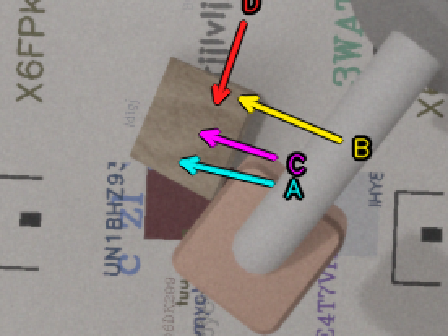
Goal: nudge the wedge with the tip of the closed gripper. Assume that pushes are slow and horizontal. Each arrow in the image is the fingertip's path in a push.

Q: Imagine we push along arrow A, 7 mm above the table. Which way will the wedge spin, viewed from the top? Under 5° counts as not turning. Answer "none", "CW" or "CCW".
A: CW
